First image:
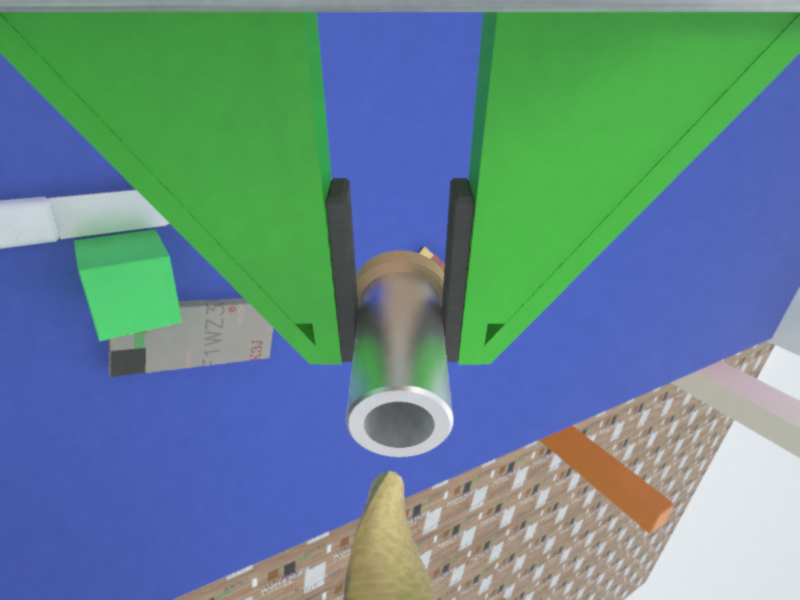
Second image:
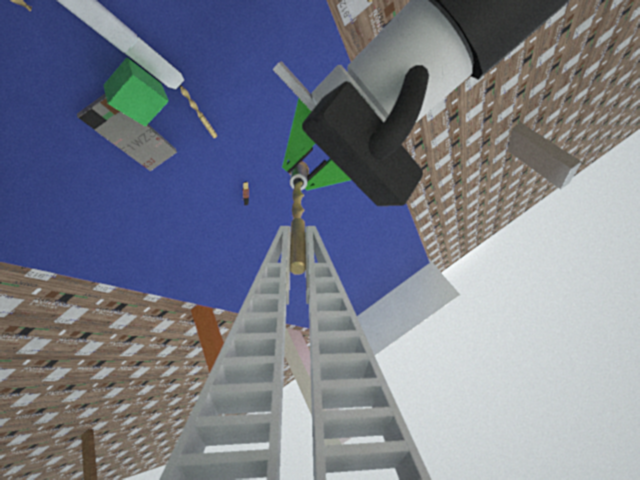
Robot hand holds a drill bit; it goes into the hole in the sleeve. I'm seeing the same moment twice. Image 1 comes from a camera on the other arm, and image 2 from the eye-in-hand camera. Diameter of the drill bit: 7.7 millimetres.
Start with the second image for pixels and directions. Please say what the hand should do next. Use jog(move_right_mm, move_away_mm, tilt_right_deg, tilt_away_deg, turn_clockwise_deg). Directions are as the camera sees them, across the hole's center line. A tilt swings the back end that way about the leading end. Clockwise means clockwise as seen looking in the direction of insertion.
jog(0.0, 1.8, -2, -3, 0)
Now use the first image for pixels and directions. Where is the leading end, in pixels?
(386, 493)
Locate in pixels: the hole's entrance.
(399, 425)
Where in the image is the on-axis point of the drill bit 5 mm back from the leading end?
(388, 545)
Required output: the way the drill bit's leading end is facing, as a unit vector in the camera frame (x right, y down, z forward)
[-0.05, -0.61, 0.79]
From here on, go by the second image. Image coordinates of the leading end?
(298, 185)
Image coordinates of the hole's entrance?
(298, 182)
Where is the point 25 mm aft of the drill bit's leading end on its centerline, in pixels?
(298, 202)
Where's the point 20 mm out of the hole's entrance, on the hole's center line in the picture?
(297, 193)
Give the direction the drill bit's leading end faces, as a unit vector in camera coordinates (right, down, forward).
[-0.08, -0.56, 0.83]
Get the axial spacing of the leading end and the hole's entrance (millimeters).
9
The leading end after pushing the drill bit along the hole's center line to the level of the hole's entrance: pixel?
(298, 180)
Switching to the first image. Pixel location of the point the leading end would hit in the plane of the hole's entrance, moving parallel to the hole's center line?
(388, 417)
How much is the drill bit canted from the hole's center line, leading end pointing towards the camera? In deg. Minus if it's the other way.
1
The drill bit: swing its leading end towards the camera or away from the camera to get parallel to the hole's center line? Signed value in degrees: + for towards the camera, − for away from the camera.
-1
